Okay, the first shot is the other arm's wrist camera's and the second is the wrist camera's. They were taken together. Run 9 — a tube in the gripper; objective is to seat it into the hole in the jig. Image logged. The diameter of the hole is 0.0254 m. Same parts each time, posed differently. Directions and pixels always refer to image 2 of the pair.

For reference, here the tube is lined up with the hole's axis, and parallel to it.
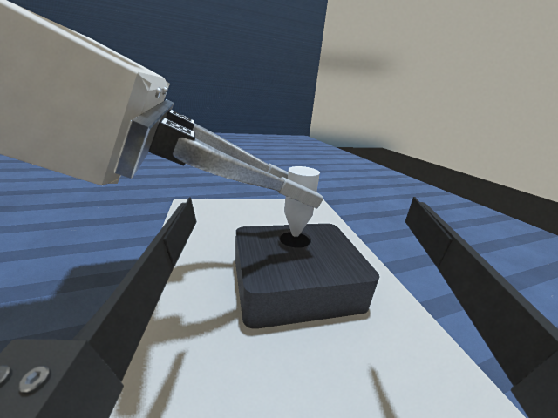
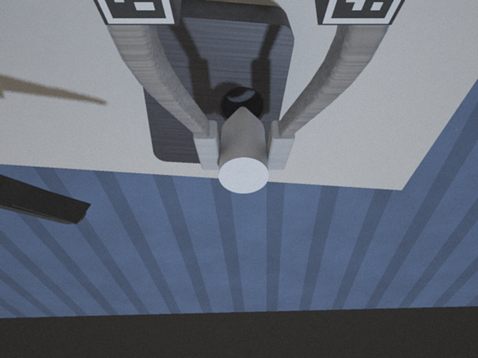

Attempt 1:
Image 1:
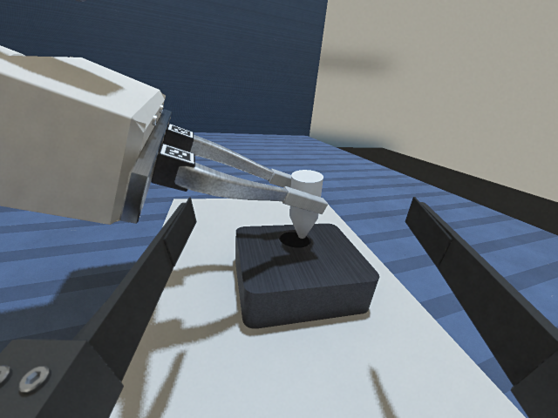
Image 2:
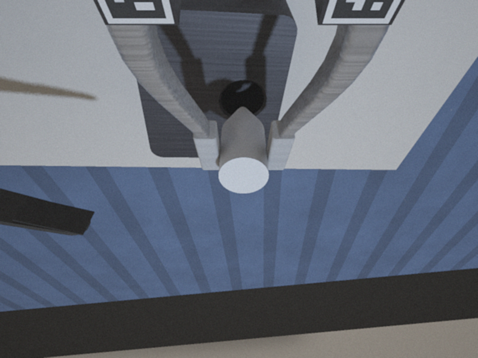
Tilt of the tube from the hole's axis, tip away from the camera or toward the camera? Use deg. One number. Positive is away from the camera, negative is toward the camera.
5
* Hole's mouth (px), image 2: x=242, y=101
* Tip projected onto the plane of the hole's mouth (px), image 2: x=242, y=109

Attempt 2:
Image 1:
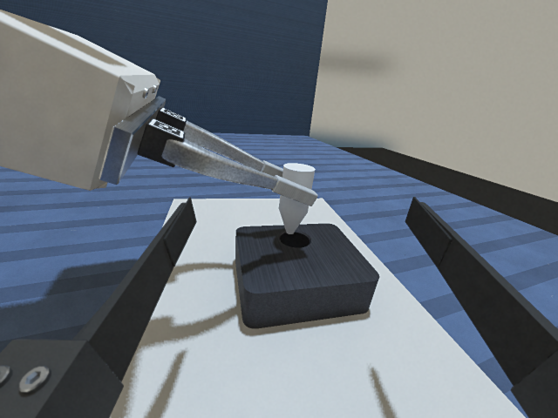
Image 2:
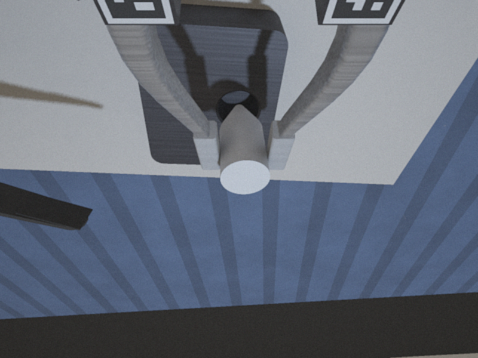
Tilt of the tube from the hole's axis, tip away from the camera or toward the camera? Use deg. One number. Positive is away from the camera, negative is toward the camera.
-2
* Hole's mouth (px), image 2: x=238, y=110
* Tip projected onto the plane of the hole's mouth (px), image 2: x=238, y=103

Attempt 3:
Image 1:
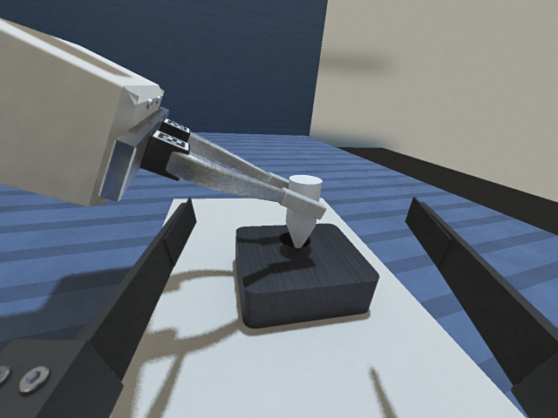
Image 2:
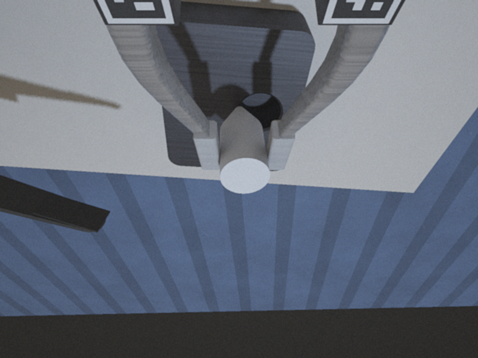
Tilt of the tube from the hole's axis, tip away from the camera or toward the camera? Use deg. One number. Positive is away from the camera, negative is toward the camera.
0
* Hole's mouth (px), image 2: x=259, y=113
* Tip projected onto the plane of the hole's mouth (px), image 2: x=239, y=110
